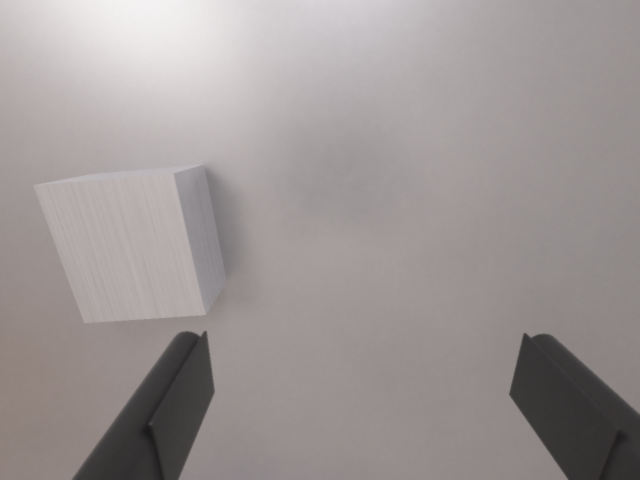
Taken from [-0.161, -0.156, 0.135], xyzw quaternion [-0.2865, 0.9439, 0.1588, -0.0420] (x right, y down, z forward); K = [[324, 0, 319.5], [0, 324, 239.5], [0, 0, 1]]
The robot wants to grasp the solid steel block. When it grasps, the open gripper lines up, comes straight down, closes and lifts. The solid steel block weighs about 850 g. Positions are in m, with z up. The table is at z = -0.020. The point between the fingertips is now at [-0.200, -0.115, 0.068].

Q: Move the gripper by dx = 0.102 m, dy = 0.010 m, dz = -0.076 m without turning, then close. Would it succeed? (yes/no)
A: no
